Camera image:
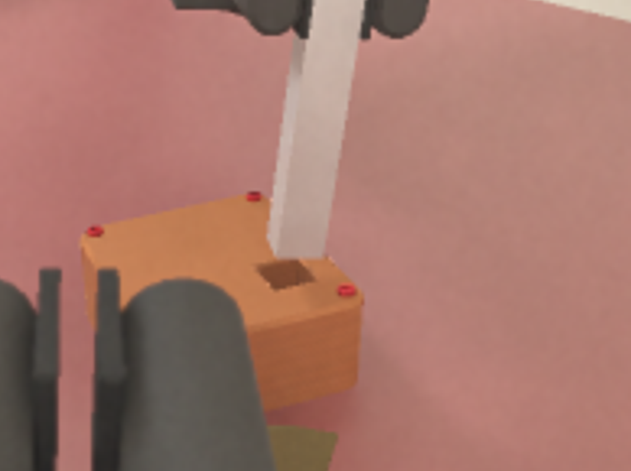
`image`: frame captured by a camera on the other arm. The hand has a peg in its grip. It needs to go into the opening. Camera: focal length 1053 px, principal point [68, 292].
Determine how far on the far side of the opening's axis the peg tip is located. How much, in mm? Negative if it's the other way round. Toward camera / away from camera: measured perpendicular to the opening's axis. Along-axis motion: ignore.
-1.1
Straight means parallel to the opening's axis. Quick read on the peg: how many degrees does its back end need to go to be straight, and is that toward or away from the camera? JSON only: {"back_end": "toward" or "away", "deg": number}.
{"back_end": "toward", "deg": 5}
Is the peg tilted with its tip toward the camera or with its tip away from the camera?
It's tilted 5° with its tip toward the camera.
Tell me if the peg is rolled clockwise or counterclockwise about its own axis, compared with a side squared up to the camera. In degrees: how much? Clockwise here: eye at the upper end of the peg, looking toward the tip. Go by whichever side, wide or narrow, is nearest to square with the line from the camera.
Unclear from this view: somewhere between 11 deg clockwise and 21 deg counterclockwise. I'd look again from closer, or from another side.
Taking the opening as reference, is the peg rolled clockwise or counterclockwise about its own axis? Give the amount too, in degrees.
Unclear from this view: somewhere between 18 deg clockwise and 14 deg counterclockwise. A closer look or another angle would help.
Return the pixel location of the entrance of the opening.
[286, 272]
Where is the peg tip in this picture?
[294, 248]
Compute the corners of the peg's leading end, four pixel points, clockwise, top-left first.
[266, 237], [311, 238], [322, 258], [276, 258]
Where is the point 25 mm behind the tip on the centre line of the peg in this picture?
[306, 164]
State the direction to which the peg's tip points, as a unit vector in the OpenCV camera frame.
[-0.03, 0.88, 0.48]
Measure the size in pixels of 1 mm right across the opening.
3.6
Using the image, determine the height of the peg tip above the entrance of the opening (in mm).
8.8
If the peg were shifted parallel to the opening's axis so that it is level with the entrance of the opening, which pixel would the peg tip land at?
[293, 274]
